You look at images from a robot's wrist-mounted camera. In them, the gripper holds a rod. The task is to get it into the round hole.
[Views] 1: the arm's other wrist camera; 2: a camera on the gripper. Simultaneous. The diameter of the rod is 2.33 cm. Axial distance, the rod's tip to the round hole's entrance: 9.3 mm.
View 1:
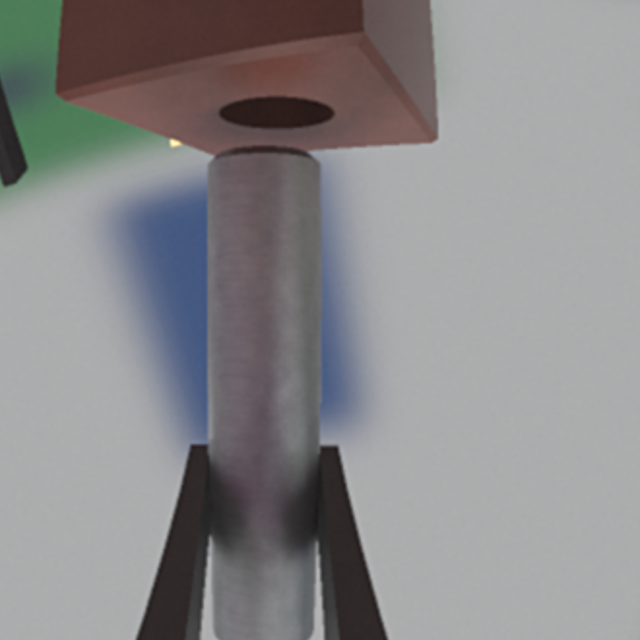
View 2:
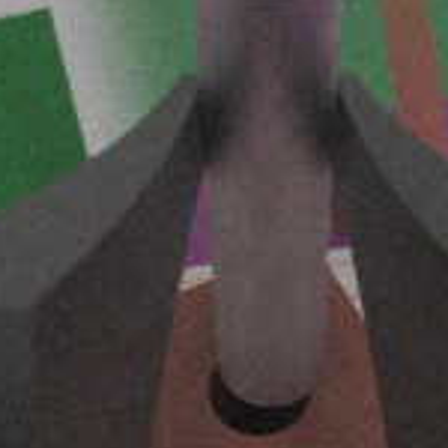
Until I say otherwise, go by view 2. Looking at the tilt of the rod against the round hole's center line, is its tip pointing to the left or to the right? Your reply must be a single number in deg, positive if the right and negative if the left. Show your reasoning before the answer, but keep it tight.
Tip at [270, 365]
50 mm back along its center line: [269, 208]
If it were straight, that would be at [270, 210]
The difference has a component of 0.7 px to the left
At about 5.23 px/mm, that's 0.7 / 5.23 = 0.1 mm
Its rear end leans asin(0.1 / 50) = 0° that way
=> 0
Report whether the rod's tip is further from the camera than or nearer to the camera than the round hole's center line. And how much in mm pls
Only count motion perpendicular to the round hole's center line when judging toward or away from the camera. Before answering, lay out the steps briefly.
View 2: tip at [270, 365], round hole at [259, 387]
View 1: tip at [264, 156], round hole at [276, 114]
Let g be the gap along the axis, d the offset away from view 2's camera, and s the offset to the right in view 2
s ≈ 2.6 mm
In view 2 it looks 4.7 mm out along the axis: 0.54 g + 0.84 d - 0.01 s = 4.7
In view 1 it looks 8.8 mm out along the axis: 0.96 g + 0.29 d = 8.8
Solving: g = 9.3 mm, d = -0.3 mm
=> Nearer, 0.3 mm
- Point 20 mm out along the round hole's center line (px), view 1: [277, 207]
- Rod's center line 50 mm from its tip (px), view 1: [264, 398]
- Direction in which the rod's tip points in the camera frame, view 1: [0.00, -0.99, -0.12]
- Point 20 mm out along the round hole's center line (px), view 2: [258, 335]
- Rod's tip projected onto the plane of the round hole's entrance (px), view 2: [270, 388]
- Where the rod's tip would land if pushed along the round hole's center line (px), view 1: [264, 113]
